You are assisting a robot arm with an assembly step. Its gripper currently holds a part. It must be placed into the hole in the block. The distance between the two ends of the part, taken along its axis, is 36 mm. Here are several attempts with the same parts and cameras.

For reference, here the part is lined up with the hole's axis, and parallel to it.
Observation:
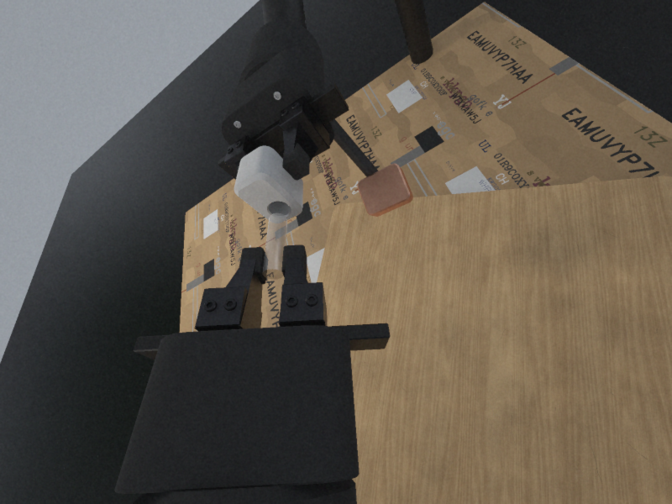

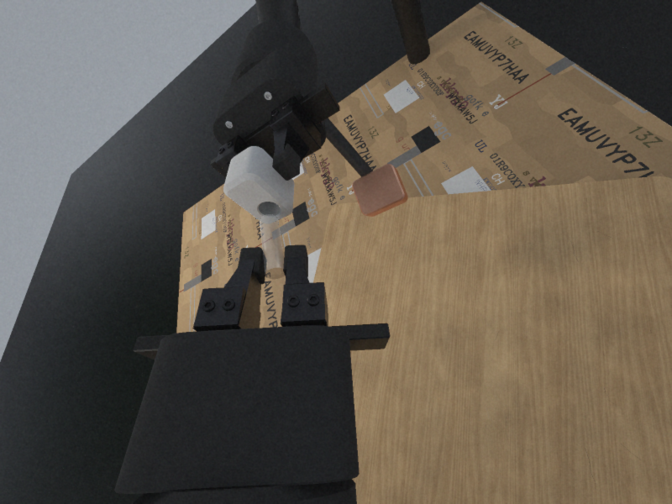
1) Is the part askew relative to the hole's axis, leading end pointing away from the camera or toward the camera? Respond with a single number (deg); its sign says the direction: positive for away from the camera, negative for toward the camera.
+4
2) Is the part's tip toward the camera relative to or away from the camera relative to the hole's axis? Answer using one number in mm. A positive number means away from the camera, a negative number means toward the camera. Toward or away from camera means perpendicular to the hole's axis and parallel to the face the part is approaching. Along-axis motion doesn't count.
+0.4
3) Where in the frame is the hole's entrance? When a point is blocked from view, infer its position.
[269, 210]

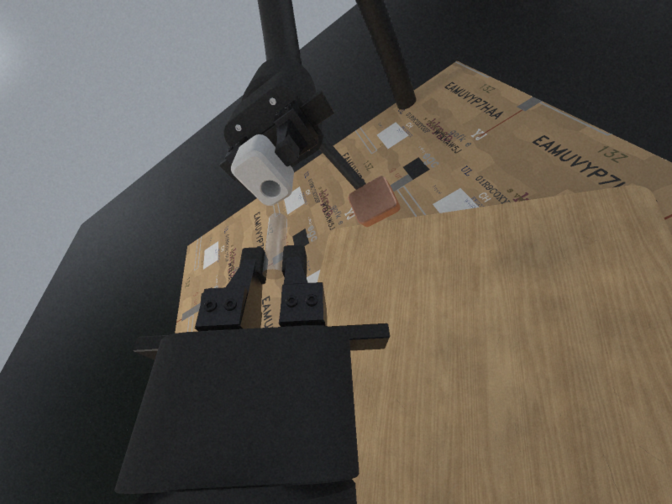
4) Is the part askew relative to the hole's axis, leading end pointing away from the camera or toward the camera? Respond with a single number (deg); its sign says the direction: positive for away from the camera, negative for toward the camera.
-10
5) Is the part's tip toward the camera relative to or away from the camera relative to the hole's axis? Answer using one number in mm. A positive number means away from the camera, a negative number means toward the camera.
-2.7
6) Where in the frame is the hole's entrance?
[270, 189]

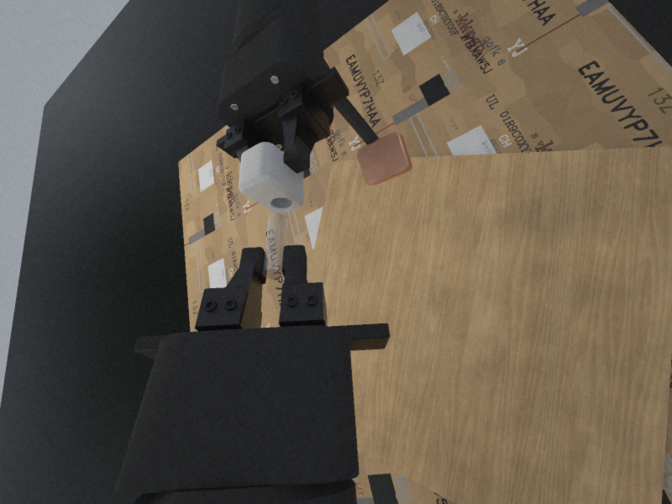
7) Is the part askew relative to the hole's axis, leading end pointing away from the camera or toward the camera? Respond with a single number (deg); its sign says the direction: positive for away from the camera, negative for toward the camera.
+12
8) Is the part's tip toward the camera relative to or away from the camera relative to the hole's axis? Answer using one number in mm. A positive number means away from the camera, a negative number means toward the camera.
-7.3
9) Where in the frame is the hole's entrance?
[281, 203]

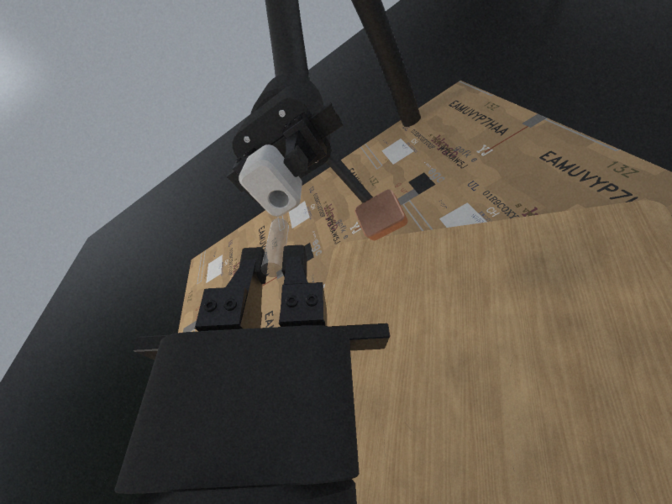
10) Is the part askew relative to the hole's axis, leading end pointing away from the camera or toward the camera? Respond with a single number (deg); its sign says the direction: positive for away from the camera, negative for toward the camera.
0
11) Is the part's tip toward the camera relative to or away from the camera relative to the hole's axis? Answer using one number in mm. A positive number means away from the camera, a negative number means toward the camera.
+2.6
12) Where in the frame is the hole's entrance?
[278, 199]

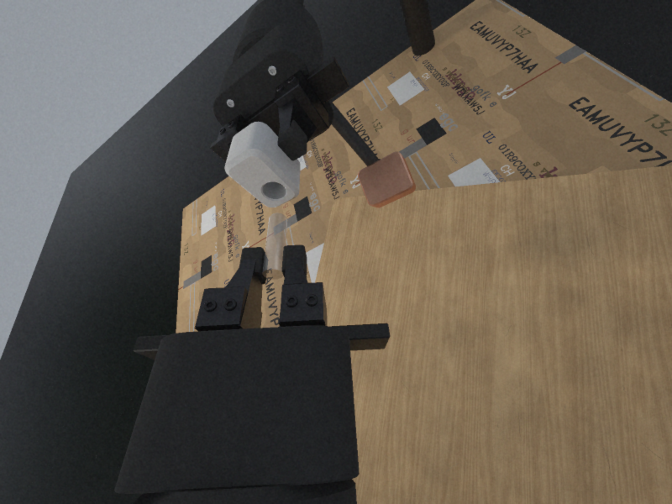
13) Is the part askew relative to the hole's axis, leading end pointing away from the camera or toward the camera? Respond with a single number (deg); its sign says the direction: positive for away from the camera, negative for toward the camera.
0
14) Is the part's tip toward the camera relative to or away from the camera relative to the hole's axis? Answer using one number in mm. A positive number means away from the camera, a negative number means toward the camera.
+13.2
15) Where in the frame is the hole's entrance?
[274, 191]

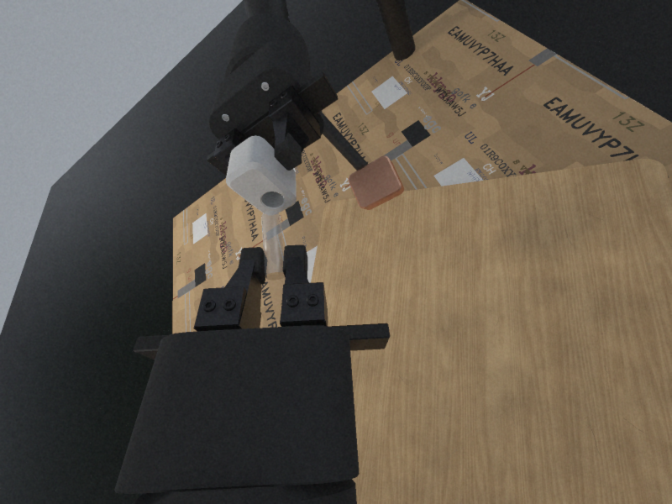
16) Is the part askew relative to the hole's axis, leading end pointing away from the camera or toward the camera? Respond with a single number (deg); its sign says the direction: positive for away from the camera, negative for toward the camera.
-8
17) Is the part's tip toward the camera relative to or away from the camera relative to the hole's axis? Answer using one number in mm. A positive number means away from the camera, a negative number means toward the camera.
+1.5
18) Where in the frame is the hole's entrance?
[272, 200]

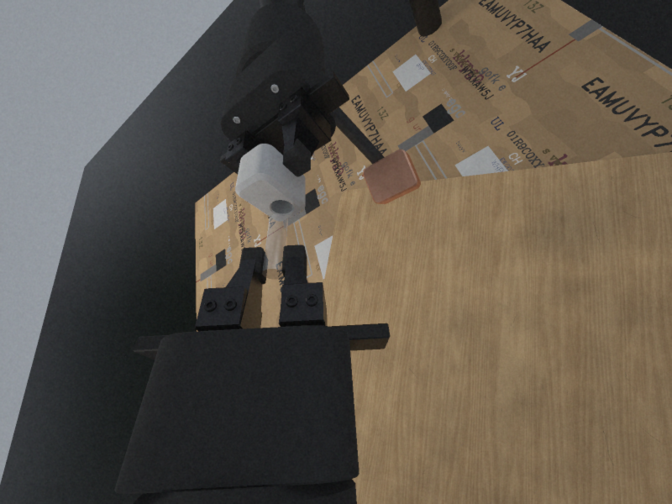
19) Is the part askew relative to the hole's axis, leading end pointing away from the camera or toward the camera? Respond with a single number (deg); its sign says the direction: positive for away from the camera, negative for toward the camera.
+4
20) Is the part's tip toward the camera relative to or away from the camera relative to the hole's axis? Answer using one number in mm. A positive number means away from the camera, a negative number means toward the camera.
+1.5
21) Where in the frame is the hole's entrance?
[281, 208]
